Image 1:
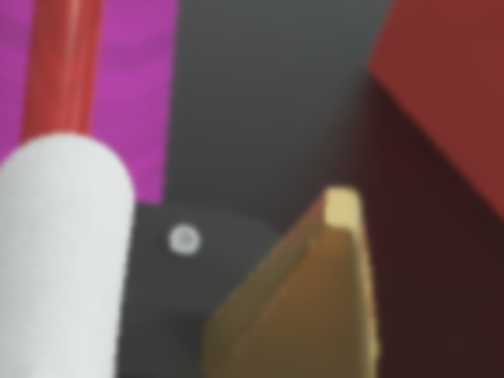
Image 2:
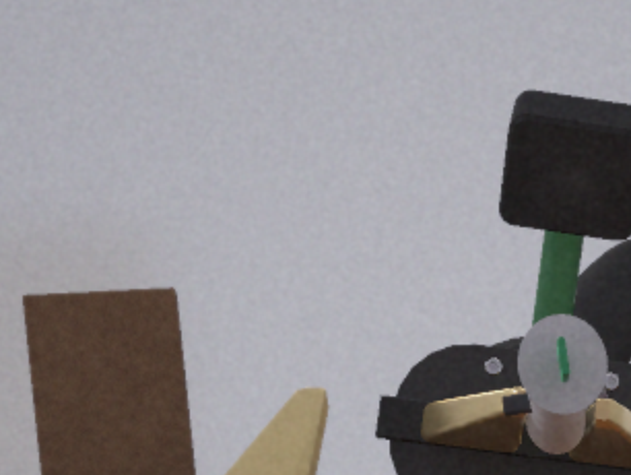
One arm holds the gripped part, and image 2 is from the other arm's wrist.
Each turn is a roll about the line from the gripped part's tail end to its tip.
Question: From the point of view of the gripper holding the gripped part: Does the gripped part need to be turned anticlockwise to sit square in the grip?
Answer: Yes
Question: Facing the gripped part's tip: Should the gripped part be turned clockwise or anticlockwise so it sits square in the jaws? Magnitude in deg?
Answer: 15.0° clockwise
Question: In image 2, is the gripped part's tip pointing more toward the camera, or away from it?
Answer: Toward
